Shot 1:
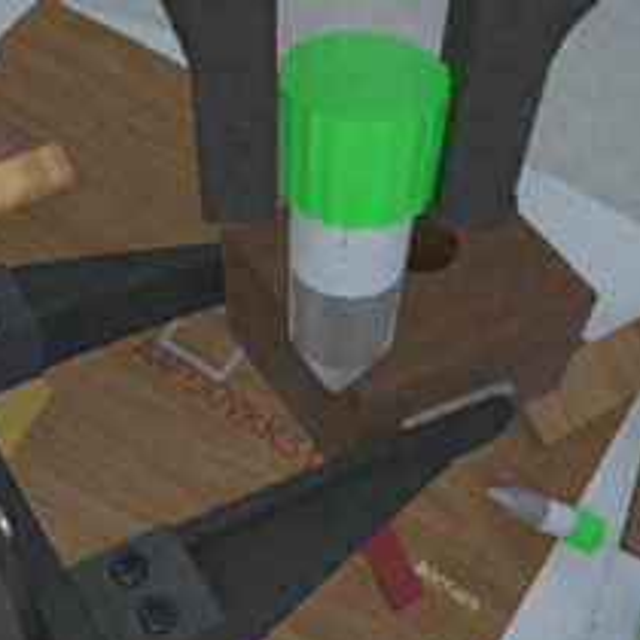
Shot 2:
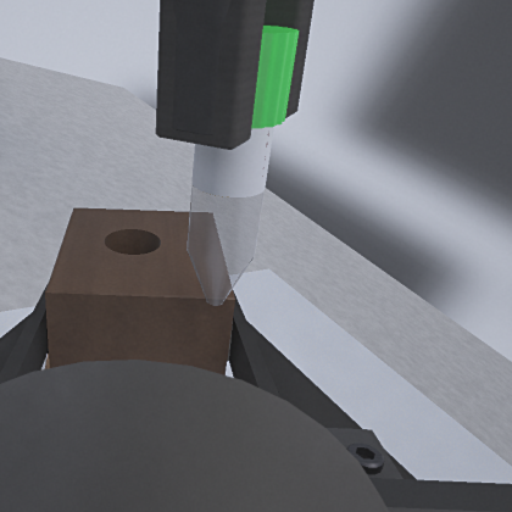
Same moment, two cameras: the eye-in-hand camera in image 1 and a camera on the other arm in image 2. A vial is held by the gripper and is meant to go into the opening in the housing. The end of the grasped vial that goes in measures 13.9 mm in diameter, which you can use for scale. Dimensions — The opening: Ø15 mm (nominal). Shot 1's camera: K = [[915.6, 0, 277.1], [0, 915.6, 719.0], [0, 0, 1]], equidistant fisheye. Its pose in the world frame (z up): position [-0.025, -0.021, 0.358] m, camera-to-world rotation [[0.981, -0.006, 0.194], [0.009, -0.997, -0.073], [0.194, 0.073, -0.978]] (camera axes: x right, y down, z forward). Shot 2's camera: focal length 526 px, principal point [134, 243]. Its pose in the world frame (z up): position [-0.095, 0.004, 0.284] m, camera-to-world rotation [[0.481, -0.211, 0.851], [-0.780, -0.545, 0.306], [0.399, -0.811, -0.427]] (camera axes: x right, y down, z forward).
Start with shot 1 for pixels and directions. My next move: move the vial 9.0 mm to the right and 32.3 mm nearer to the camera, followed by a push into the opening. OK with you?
Not yet. That move goes the wrong way. Move the vial 9.0 mm to the right and 32.3 mm further from the camera. Then slide it straight in.
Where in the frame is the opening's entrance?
[414, 240]
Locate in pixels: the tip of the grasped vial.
[335, 382]
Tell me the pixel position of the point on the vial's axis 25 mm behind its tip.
[346, 267]
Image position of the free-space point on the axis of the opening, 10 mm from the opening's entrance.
[422, 198]
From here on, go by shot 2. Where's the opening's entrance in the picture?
[132, 241]
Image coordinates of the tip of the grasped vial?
[214, 301]
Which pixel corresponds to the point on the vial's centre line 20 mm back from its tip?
[224, 217]
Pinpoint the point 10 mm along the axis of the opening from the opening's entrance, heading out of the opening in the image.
[133, 206]
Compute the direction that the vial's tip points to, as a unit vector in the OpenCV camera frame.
[-0.03, 0.89, 0.45]
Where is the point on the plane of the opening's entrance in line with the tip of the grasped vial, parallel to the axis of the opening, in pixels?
[214, 301]
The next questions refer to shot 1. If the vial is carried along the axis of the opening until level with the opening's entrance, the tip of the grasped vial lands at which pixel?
[335, 382]
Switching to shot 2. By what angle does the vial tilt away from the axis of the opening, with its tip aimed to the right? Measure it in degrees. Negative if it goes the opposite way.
0
